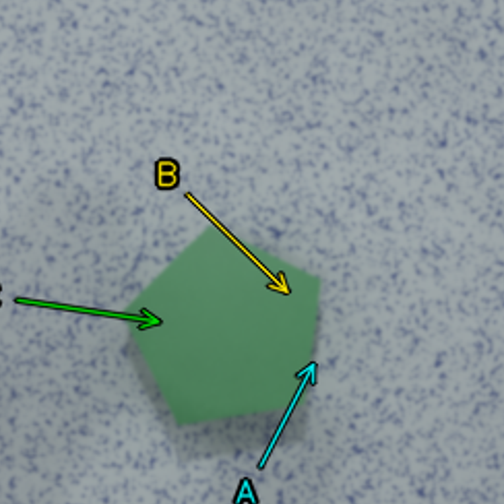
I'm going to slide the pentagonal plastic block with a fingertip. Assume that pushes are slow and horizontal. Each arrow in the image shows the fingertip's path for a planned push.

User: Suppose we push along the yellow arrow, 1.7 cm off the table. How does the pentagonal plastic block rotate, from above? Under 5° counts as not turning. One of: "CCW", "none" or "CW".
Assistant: CW
